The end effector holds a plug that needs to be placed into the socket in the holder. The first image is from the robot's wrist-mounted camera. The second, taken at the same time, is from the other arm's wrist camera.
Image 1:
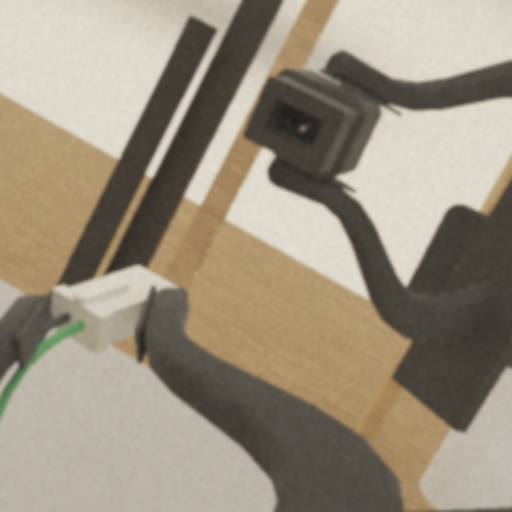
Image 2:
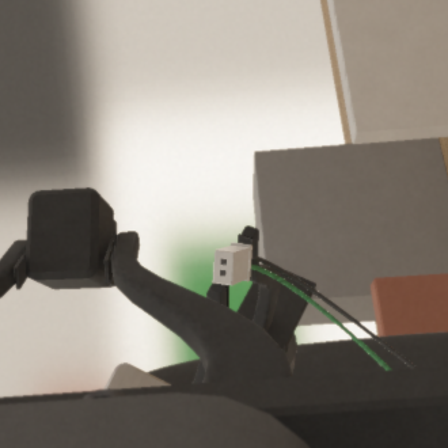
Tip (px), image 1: [157, 291]
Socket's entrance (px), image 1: [293, 125]
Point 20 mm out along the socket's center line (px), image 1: [256, 129]
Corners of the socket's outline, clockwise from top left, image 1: [276, 97], [323, 121], [309, 152], [263, 128]
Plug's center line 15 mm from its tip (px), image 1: [87, 316]
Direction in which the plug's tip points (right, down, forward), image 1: [0.65, -0.17, 0.74]
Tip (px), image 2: [223, 267]
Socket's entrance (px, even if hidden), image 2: [91, 254]
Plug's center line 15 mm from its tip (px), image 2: [238, 262]
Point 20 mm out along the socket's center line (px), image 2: [111, 268]
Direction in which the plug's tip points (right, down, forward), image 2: [-0.40, -0.01, -0.92]
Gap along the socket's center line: 29.9 mm
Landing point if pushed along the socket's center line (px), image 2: [212, 245]
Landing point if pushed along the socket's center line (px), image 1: [225, 262]

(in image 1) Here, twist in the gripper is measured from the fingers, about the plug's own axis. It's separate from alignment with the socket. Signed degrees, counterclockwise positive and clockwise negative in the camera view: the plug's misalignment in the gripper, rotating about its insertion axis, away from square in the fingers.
-16.5°

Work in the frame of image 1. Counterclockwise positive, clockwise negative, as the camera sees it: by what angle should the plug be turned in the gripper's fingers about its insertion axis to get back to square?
16.5°

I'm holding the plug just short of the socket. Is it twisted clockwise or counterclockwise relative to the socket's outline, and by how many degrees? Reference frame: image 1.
Counterclockwise, 9.7 degrees.

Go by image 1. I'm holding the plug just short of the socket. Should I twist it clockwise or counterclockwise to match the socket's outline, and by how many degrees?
Clockwise, 9.7 degrees.

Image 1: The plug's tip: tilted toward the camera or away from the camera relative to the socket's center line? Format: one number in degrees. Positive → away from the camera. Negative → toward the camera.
-20.2

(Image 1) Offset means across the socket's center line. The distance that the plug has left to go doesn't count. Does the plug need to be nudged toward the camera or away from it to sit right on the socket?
Toward it

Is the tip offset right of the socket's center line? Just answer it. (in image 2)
Yes

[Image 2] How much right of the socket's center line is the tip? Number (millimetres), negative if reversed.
28.4

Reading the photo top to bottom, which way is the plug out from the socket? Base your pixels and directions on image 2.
Toward the top

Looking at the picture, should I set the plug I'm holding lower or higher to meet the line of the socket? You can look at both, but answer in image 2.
lower
